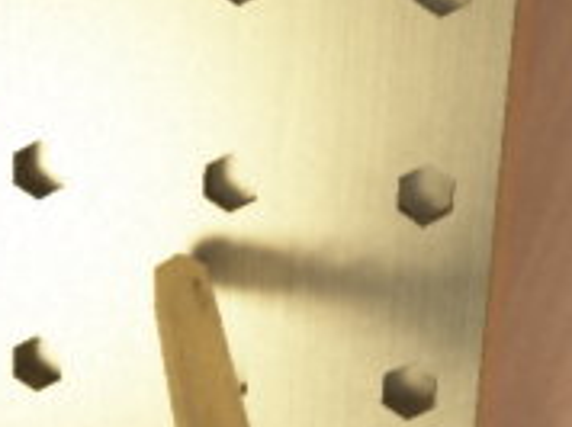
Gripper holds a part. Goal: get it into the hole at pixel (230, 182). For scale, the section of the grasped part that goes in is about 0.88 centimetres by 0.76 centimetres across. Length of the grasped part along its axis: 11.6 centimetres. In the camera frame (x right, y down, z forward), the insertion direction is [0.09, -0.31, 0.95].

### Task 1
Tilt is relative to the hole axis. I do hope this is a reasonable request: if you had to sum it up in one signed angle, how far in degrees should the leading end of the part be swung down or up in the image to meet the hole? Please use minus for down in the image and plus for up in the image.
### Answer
-11°

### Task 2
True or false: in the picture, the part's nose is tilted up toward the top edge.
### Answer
True

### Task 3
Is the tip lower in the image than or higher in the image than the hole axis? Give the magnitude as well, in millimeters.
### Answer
Lower, 12.4 mm

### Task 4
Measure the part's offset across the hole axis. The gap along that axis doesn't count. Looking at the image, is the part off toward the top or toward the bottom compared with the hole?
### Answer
It's off toward the bottom of the image.

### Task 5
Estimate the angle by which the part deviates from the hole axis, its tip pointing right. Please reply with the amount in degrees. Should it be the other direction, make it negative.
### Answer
-13

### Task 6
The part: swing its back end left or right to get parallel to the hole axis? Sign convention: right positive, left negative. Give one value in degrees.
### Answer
-13
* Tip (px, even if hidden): [179, 279]
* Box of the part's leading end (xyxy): [155, 255, 202, 302]
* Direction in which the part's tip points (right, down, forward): [-0.13, -0.49, 0.86]
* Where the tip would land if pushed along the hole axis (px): [188, 267]
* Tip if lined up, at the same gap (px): [222, 191]
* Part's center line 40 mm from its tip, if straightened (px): [131, 339]
